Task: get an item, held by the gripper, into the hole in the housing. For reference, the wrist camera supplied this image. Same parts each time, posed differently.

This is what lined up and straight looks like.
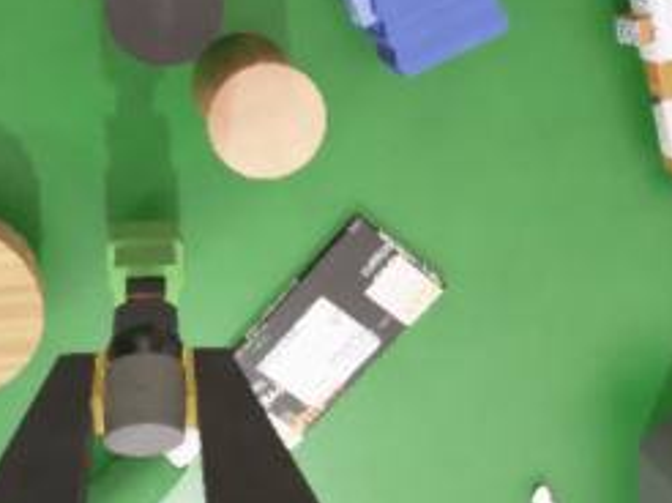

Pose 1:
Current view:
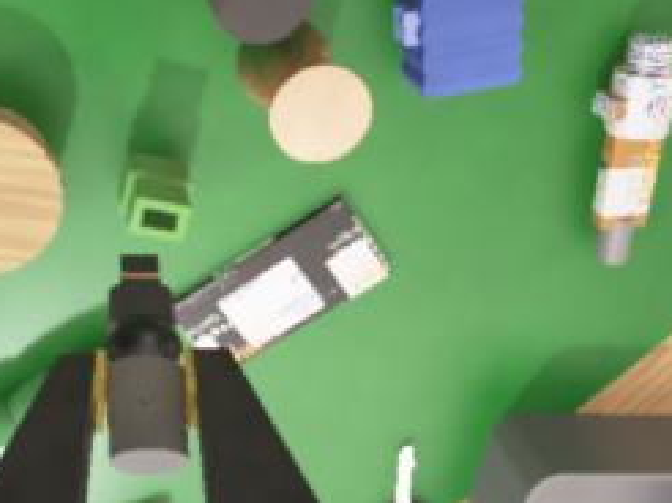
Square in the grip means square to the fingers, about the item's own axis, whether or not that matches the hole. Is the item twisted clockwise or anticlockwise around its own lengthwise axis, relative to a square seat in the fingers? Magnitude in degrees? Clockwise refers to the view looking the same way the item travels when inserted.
5.3° clockwise
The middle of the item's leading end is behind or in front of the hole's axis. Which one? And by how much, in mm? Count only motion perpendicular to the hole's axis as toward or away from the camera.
4 mm in front
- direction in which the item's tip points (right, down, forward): [-0.06, -0.47, 0.88]

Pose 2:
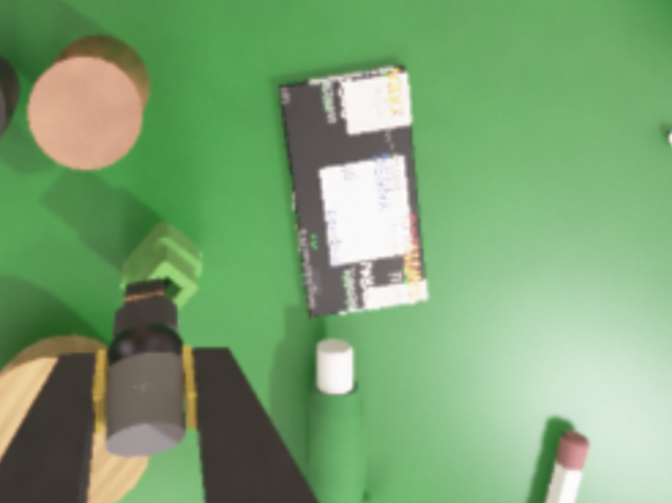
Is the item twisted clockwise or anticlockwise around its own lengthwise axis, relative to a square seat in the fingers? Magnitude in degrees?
9.4° anticlockwise
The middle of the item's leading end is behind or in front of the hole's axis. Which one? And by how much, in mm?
4 mm in front
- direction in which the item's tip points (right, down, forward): [-0.03, -0.28, 0.96]

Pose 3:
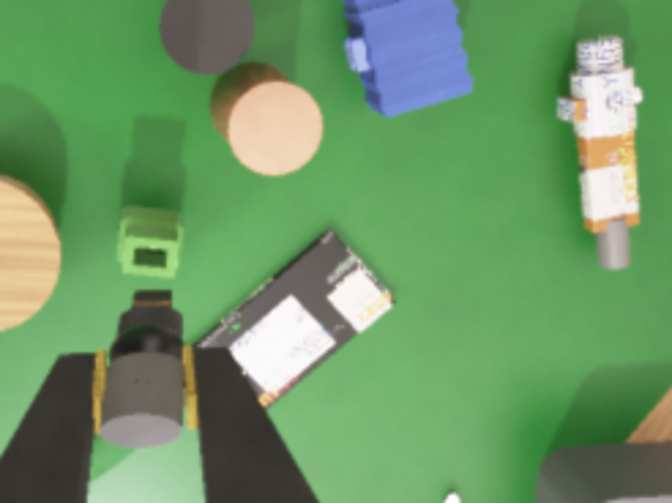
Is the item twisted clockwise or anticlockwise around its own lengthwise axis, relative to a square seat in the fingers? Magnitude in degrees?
0.0°
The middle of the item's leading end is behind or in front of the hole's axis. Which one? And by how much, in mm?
2 mm in front
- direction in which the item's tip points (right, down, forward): [0.02, -0.21, 0.98]

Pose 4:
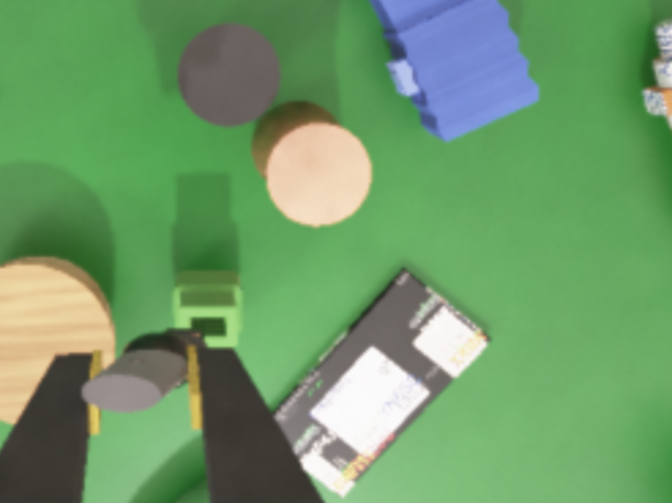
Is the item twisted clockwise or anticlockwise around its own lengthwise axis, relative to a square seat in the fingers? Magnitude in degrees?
2.2° clockwise
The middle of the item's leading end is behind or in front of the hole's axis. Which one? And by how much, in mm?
5 mm in front
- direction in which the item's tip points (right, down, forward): [0.21, 0.05, 0.98]

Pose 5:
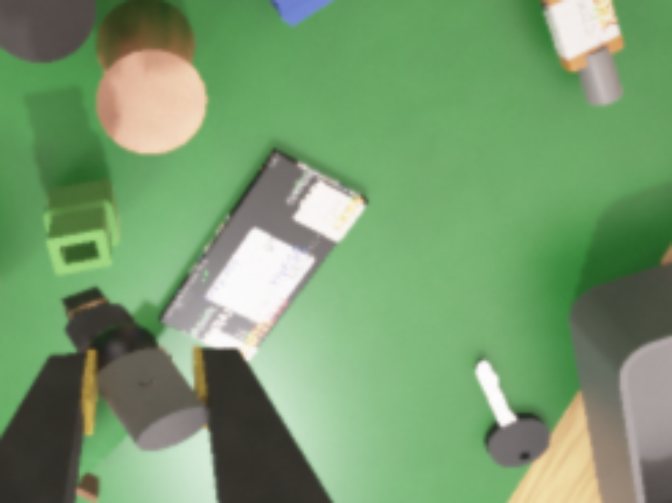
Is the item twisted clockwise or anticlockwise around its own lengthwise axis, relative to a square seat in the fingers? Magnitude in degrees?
10.8° anticlockwise
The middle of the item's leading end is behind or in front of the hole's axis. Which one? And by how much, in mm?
0 mm
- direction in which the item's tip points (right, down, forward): [-0.36, -0.22, 0.91]

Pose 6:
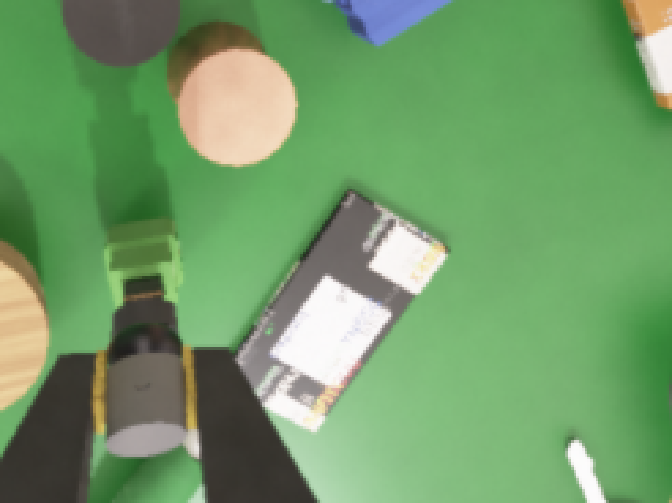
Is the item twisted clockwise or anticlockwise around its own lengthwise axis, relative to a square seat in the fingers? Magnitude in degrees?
7.2° anticlockwise
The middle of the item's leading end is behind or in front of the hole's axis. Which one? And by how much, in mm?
0 mm
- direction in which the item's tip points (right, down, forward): [-0.04, -0.28, 0.96]

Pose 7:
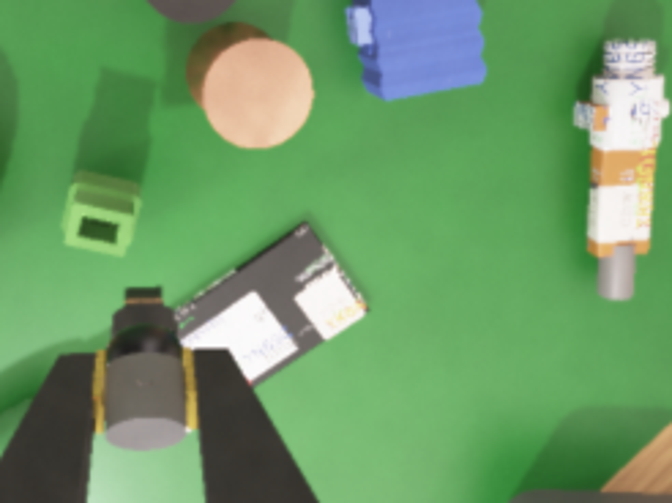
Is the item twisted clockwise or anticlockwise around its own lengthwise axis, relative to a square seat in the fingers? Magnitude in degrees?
0.0°
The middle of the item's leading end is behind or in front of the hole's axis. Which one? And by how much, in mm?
13 mm behind
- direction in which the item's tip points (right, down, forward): [-0.04, -0.23, 0.97]
